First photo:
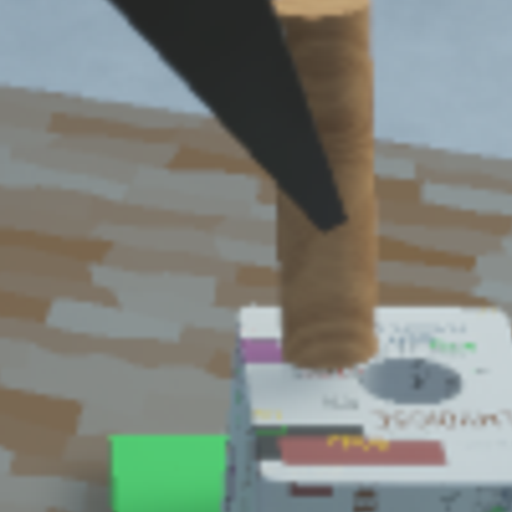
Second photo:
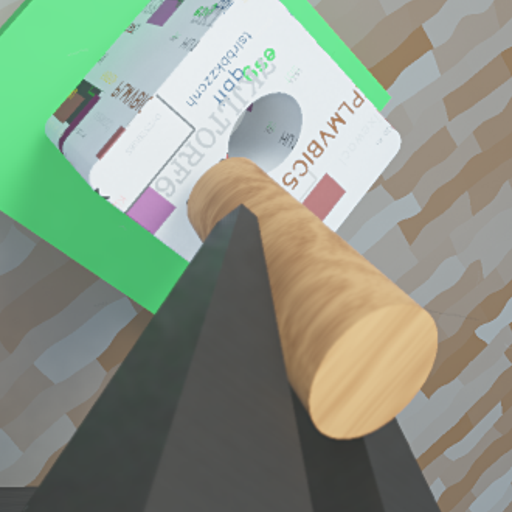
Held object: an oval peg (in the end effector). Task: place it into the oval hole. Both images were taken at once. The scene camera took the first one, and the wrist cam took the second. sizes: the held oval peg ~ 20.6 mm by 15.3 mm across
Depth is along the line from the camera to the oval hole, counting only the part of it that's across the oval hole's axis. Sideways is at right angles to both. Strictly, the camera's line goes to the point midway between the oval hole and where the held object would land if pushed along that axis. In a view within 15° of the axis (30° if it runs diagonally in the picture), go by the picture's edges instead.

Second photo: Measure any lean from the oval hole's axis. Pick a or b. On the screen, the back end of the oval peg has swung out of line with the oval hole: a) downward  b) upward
a
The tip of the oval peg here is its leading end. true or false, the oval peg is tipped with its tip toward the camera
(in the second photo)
false
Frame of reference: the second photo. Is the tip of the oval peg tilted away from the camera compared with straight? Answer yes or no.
yes
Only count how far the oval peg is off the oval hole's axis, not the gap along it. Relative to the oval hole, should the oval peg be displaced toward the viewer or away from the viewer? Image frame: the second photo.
Away from the viewer
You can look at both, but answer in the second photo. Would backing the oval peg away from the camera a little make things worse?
No
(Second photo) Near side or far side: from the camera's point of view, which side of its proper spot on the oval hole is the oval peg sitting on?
Near side
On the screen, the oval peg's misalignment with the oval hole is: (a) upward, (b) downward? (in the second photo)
(b) downward
